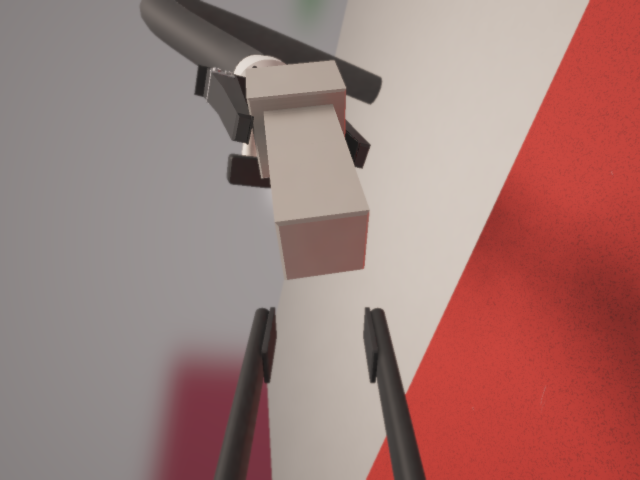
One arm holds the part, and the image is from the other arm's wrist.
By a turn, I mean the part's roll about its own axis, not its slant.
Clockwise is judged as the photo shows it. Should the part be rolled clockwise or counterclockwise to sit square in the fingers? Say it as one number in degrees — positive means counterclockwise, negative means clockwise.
-22

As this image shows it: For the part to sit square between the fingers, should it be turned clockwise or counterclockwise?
clockwise

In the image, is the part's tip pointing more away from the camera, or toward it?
toward
